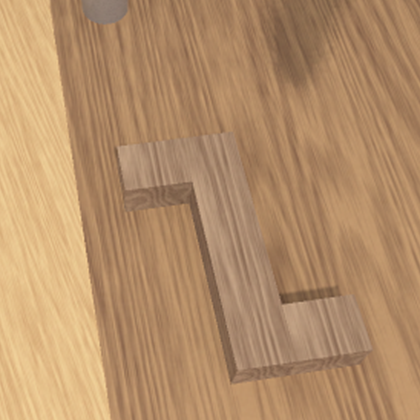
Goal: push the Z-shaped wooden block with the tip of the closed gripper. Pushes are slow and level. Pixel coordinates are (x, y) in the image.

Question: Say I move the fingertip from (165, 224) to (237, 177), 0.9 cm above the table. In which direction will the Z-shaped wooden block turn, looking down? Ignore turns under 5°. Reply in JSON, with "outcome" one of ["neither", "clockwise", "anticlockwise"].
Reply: {"outcome": "clockwise"}
